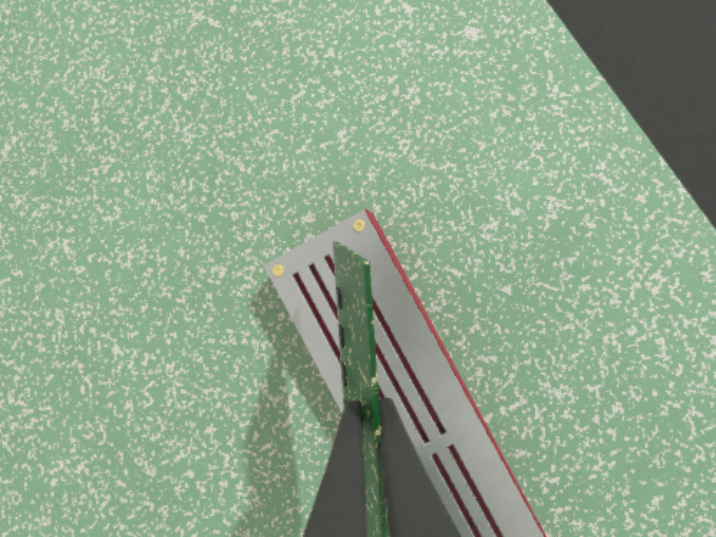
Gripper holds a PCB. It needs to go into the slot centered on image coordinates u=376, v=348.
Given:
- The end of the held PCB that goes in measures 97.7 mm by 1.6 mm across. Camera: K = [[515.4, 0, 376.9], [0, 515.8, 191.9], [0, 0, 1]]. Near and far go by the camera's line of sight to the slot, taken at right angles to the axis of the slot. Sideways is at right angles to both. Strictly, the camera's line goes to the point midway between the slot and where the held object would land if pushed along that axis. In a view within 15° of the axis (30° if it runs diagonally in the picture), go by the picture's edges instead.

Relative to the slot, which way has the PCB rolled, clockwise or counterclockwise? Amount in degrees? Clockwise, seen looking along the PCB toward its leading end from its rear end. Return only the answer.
25° clockwise
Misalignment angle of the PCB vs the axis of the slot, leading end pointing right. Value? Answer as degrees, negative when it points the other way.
-15
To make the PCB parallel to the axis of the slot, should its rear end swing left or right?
Left
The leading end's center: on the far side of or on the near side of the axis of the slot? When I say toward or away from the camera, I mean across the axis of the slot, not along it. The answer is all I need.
Near side
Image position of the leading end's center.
[342, 365]
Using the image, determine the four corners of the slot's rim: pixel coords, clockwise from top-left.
[325, 260], [330, 257], [428, 439], [423, 441]
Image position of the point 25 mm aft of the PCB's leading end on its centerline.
[352, 388]
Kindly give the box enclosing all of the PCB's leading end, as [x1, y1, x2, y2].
[332, 247, 352, 484]
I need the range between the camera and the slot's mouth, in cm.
25.5 cm
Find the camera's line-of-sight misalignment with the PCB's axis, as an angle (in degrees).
19
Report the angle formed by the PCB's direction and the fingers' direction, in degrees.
9
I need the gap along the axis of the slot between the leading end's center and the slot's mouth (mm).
43.2
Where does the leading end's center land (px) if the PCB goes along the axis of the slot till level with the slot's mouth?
[356, 337]
